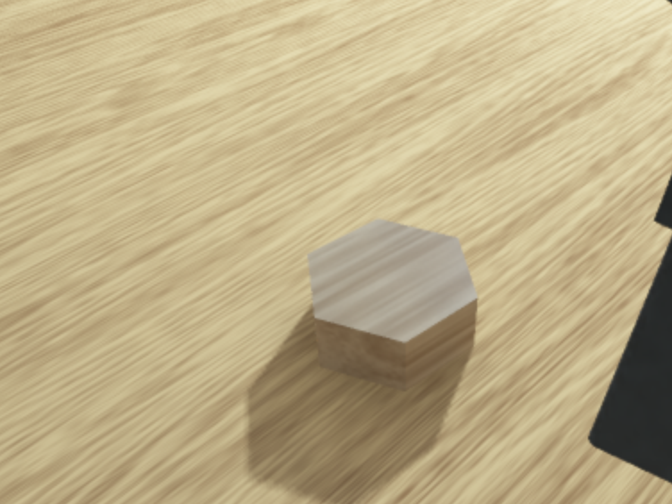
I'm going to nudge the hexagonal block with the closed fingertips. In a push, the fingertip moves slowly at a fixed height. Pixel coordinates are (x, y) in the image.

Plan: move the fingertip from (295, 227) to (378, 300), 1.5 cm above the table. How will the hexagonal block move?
It slides, and turns counterclockwise by about 20° (seen from above).
